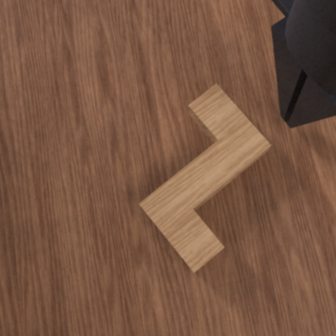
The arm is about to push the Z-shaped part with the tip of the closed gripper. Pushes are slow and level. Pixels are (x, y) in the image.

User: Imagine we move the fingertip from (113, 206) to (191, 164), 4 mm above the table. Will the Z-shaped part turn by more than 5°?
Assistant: No
